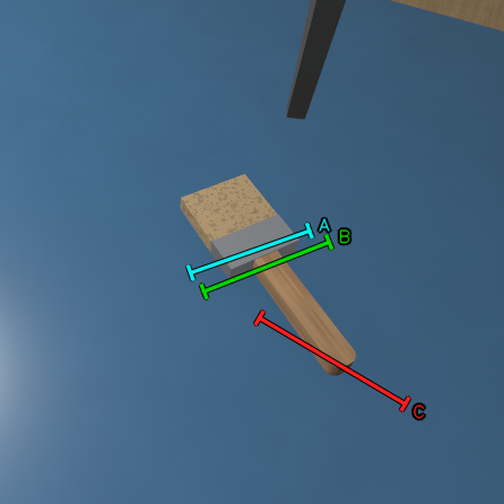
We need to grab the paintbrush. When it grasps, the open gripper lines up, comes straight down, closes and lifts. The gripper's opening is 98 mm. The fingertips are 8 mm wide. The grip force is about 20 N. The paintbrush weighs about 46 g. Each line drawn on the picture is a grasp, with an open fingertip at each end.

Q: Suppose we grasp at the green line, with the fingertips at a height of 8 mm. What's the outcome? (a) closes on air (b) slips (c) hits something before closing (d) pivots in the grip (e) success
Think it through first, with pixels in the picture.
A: Open fingertips: (204, 291) and (329, 242)
Way in: clear.
The fingers overlap it by 4 mm from their tips.
Width at the pads: 17 mm
Once gripped, the pads press on it head-on.
Weight: about 46 g
Center of mass: (258, 251), 14 mm horizontally from the middle of where it's gripped
The pads can hold that.
Answer: e
